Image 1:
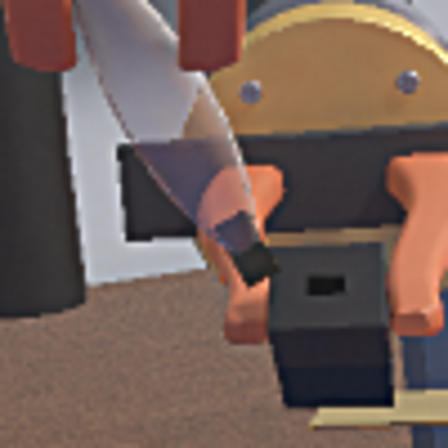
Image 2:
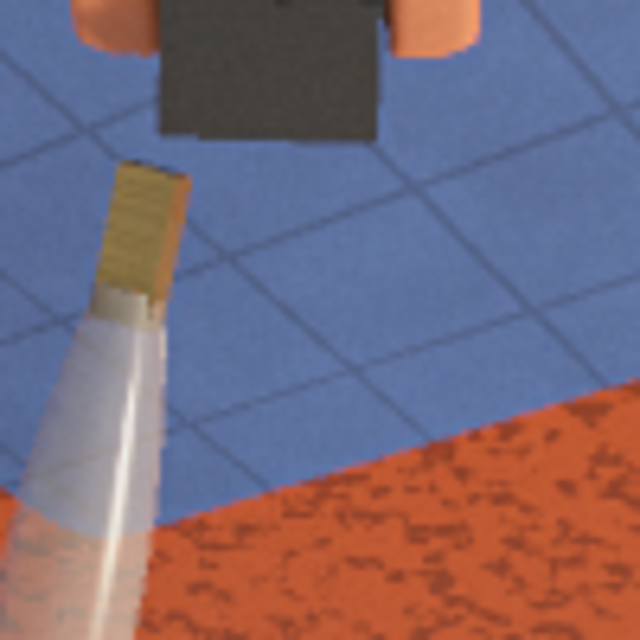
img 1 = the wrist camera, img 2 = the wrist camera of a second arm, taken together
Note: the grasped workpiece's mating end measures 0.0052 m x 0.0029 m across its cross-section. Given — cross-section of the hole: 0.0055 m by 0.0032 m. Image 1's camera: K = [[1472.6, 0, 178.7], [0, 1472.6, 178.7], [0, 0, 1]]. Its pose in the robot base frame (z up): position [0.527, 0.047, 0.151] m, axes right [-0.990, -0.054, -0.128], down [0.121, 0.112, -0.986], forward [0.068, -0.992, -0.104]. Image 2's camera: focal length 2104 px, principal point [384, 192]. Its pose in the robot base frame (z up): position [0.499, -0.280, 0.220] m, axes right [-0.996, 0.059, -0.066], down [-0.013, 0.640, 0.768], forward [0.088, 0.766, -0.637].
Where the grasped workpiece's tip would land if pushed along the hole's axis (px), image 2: [157, 128]
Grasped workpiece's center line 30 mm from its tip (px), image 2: [81, 531]
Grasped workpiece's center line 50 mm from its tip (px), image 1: [131, 48]
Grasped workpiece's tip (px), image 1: [260, 273]
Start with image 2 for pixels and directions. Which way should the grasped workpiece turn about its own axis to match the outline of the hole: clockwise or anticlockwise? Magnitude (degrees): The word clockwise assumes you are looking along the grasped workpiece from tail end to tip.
Unclear from this view: somewhere between 41 degrees clockwise and 8 degrees clockwise. A closer look or another angle would help.
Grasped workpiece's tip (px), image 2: [156, 168]
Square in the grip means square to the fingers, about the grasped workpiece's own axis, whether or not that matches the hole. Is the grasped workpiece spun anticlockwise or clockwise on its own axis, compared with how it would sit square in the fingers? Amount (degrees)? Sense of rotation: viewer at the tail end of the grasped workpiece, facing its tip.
Hard to tell from this view: probably between 5 degrees anticlockwise and 38 degrees anticlockwise. I'd look again from closer, or from another side.
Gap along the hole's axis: 3.2 mm
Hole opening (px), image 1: [326, 285]
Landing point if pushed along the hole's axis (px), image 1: [263, 285]
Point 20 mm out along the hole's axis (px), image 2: [263, 380]
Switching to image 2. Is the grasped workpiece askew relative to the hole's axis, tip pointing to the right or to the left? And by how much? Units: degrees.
Right, 10 degrees
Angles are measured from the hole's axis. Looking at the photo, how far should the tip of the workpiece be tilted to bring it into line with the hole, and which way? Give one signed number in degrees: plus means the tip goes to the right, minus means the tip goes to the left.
-10°
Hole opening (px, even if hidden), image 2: [270, 131]
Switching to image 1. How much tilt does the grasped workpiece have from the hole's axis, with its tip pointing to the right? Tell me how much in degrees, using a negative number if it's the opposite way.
10
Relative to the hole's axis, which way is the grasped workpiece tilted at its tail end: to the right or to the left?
Left
